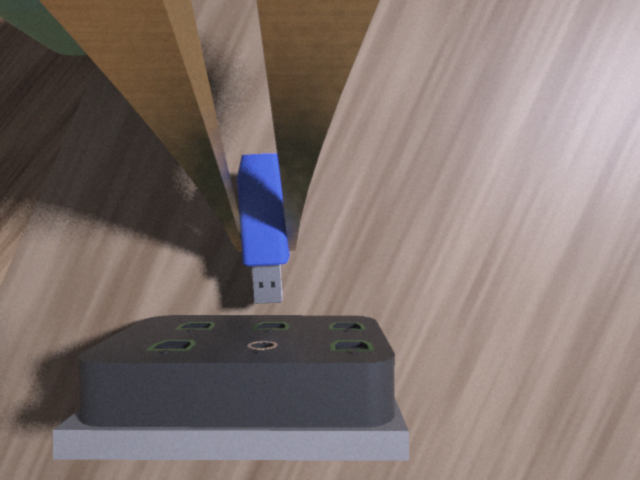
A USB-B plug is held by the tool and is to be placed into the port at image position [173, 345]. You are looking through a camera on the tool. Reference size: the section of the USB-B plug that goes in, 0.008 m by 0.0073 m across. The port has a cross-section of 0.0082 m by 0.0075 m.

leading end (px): (269, 300)
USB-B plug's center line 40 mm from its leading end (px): (261, 167)
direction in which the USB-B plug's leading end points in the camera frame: [0.04, 0.99, 0.13]
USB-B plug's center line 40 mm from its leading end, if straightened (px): (269, 168)
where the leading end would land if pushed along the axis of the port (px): (269, 323)
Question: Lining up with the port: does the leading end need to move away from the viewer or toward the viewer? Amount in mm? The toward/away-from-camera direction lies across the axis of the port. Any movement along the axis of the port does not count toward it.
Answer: toward, 19.8 mm
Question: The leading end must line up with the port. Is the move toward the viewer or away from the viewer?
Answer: toward
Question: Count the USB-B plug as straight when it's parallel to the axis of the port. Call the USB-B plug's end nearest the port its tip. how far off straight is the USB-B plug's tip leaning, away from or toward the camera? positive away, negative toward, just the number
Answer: +6°
